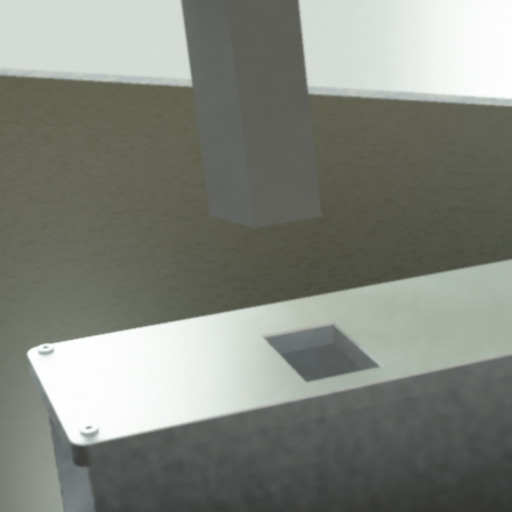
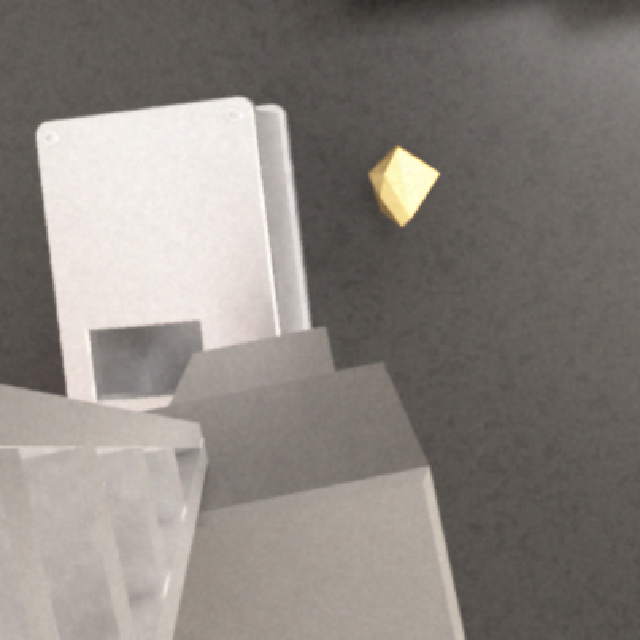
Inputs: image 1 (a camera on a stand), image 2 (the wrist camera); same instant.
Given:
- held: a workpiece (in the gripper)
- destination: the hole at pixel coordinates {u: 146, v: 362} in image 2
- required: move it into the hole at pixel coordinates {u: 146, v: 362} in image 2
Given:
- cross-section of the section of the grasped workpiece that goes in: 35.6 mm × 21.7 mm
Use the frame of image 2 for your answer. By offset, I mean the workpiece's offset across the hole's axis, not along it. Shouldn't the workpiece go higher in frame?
No
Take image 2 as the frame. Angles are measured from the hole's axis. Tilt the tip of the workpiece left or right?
Right
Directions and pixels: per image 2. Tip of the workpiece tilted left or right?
Left
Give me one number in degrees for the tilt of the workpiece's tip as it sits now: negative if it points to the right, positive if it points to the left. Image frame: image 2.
+8.5°
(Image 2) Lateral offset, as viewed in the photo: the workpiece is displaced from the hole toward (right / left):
Right
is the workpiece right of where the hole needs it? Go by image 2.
yes
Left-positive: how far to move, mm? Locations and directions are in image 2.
43 mm
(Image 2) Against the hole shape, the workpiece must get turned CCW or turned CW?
CW
